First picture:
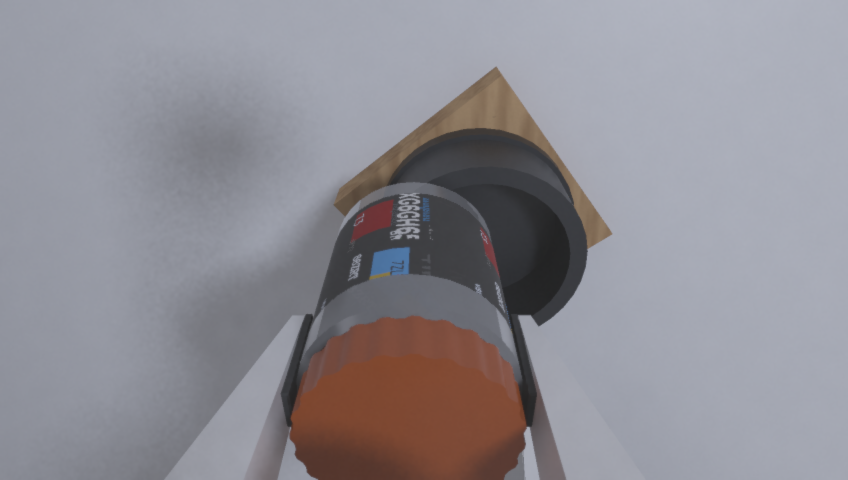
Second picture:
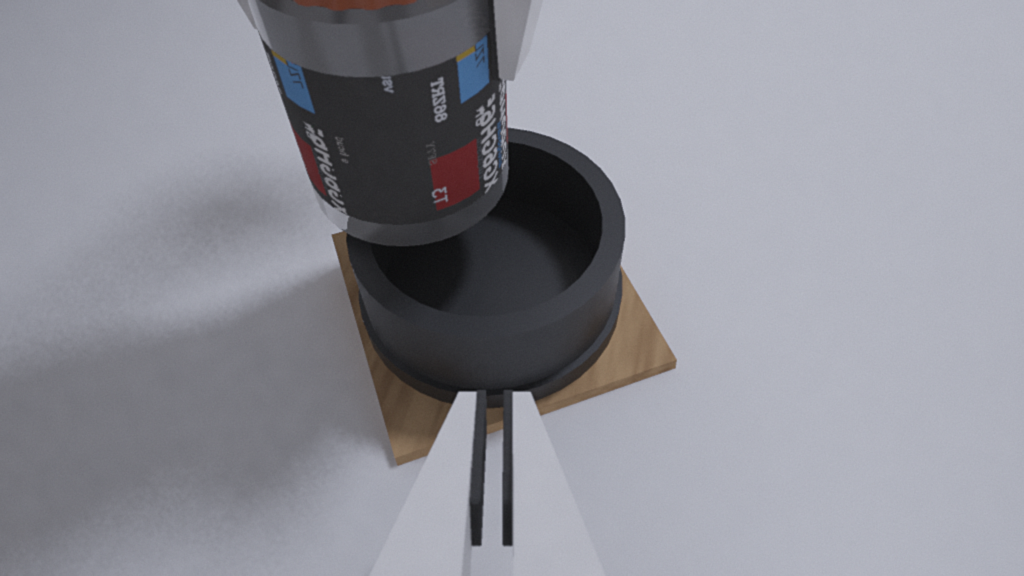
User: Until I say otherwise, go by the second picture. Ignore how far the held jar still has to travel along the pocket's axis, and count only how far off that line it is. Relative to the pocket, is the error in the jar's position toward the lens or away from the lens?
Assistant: Away from the lens

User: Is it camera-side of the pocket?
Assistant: No.

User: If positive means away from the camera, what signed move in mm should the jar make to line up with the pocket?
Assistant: -18.3 mm

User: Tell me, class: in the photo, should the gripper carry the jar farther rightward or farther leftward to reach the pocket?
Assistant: It should carry it farther rightward.

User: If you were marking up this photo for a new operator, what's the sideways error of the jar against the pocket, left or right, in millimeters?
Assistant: Left, 19.3 mm

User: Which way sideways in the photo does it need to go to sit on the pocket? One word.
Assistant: right
